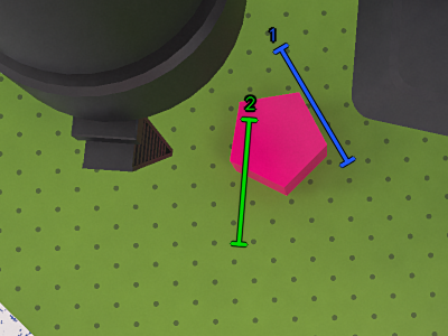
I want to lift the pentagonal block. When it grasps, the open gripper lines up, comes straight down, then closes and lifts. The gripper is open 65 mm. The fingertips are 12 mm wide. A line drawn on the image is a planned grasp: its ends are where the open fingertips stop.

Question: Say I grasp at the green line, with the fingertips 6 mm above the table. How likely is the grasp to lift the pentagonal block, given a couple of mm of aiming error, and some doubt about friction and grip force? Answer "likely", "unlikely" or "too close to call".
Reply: unlikely
